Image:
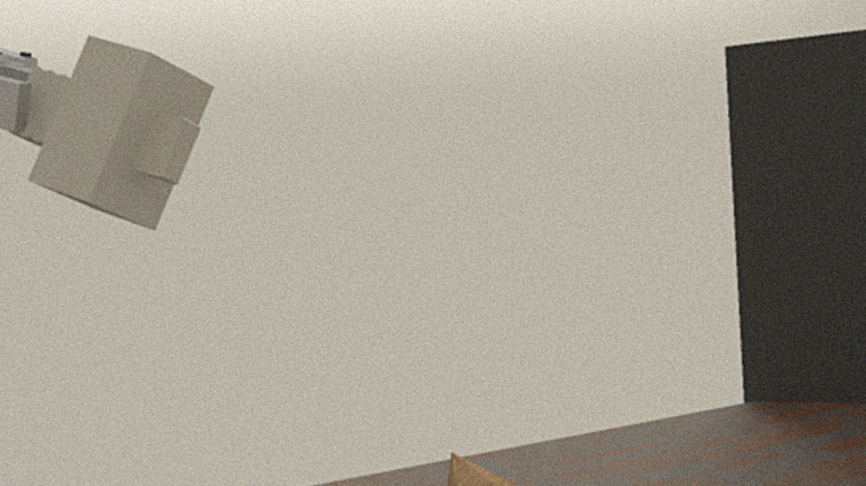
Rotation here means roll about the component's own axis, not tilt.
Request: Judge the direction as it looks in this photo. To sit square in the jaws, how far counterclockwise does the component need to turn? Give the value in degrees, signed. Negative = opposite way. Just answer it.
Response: 20

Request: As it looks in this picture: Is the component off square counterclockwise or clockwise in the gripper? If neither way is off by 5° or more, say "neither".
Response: Clockwise
